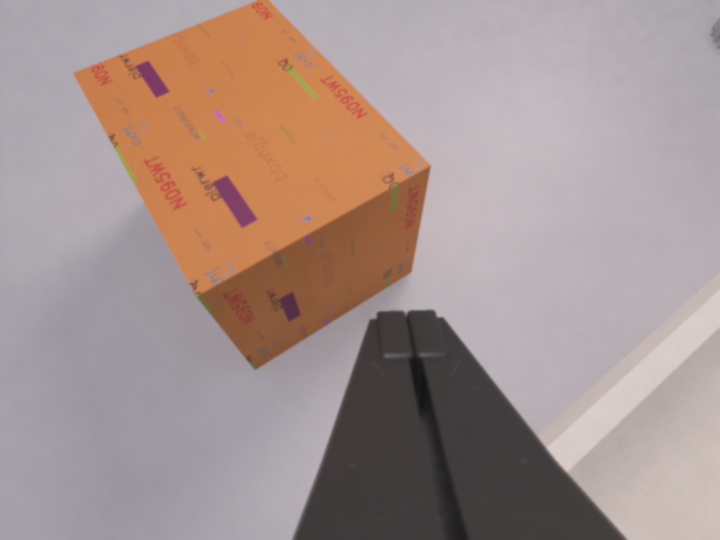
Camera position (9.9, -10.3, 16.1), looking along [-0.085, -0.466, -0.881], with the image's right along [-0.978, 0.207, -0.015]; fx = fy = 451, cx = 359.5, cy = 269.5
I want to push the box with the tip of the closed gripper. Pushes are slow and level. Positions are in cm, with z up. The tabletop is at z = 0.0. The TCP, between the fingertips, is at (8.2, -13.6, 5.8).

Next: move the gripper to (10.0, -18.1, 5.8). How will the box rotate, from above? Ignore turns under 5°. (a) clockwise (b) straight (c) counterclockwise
b

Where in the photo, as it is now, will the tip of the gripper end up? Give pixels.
(302, 203)

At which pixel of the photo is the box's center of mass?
(260, 183)

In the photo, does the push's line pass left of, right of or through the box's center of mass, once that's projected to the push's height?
Through it
